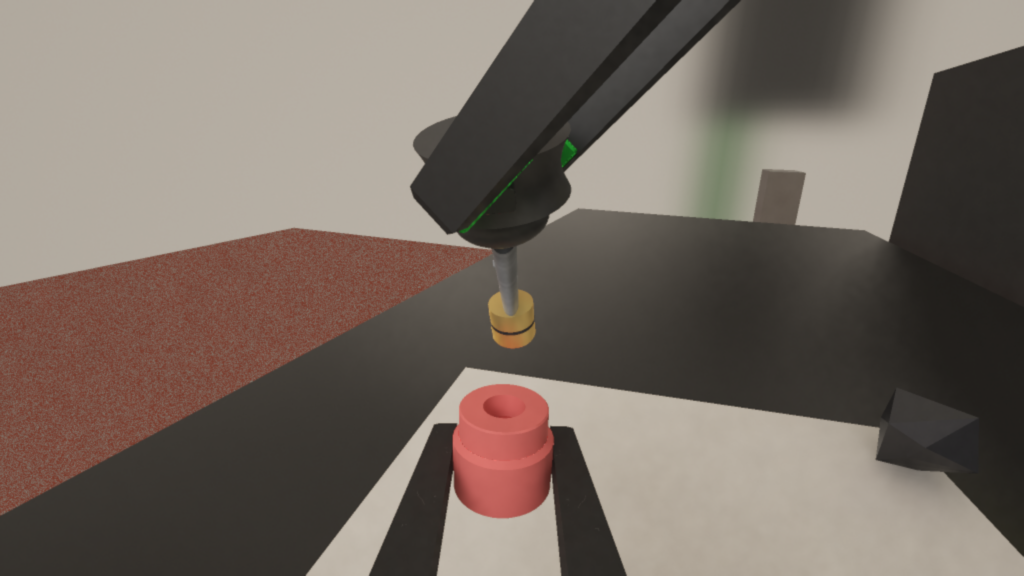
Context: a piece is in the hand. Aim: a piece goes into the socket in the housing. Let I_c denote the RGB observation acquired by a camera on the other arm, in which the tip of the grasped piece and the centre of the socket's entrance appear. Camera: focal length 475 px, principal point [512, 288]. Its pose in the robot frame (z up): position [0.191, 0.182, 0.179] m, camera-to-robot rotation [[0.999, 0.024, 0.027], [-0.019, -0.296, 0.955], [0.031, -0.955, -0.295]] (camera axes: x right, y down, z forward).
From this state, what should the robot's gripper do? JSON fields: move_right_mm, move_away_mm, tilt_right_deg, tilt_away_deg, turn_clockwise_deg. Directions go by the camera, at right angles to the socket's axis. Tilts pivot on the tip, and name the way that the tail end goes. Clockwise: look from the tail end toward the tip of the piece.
{"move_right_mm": -1.9, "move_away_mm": 0.6, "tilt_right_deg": 6, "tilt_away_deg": 19, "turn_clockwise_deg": 0}
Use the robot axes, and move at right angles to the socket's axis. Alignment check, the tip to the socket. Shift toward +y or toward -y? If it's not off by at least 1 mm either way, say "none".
none
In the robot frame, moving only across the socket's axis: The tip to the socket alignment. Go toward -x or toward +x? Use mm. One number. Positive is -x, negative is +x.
2
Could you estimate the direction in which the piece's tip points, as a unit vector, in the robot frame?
[0.12, 0.34, -0.93]
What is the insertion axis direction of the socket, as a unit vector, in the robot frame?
[0.00, 0.02, -1.00]
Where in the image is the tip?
[514, 333]
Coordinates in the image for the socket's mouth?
[504, 406]
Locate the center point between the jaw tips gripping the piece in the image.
[479, 201]
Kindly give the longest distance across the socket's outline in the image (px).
42 px
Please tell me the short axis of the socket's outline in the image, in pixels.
23 px
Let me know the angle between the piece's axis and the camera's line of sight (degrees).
48°
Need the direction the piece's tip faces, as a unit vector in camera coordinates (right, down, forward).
[0.09, 0.80, 0.60]
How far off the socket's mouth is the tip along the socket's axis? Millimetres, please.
20 mm
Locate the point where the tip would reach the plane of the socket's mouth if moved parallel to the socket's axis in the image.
[511, 407]
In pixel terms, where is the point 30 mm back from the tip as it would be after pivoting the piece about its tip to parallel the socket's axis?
[518, 204]
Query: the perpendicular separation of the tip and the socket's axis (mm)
2 mm
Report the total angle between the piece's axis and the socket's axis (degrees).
20°
